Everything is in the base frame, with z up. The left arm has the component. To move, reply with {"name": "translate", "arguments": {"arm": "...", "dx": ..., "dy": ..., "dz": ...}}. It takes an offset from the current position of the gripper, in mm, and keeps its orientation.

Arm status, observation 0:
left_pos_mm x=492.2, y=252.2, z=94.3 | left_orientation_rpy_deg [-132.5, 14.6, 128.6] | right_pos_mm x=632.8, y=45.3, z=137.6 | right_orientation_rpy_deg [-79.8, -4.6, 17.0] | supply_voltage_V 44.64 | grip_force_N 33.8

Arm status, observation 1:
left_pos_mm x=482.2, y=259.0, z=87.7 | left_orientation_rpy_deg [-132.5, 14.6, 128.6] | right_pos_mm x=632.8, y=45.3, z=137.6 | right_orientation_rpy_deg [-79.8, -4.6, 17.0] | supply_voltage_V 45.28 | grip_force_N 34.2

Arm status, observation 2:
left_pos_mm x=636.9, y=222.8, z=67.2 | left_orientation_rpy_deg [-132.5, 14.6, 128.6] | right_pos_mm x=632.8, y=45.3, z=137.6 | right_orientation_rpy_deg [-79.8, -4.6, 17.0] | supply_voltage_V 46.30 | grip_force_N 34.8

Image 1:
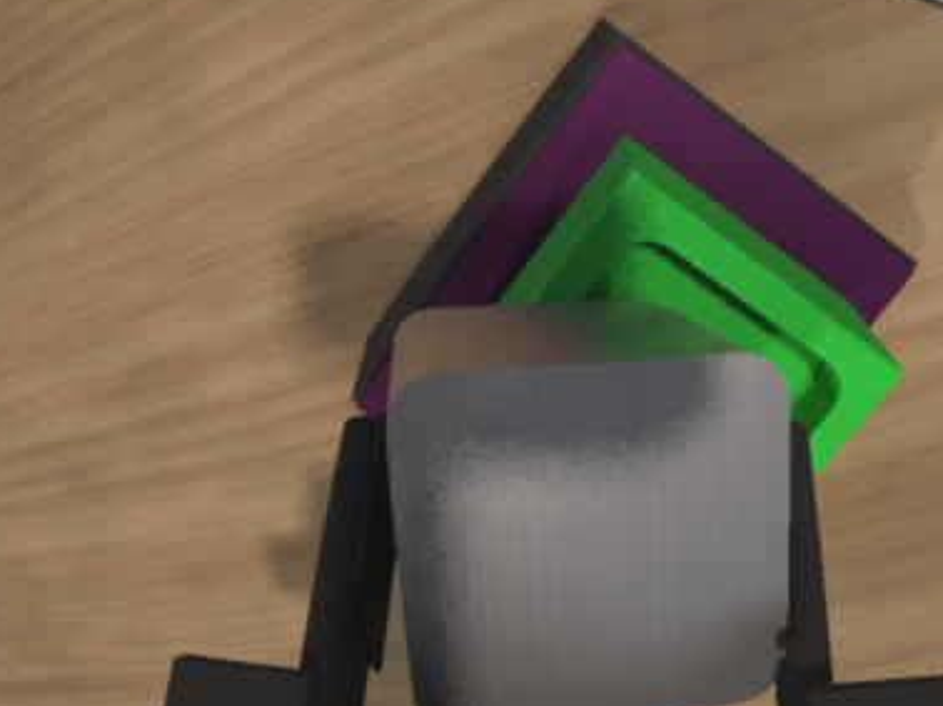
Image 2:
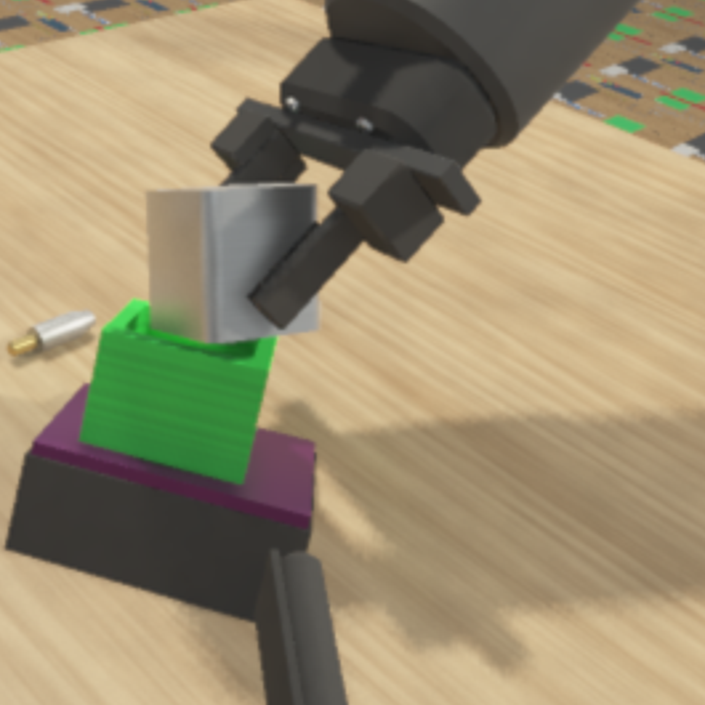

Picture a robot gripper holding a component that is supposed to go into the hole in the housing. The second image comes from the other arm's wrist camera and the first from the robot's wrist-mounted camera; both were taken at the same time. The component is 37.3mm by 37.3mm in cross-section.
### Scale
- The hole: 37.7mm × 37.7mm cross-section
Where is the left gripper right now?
x=636.9, y=222.8, z=67.2
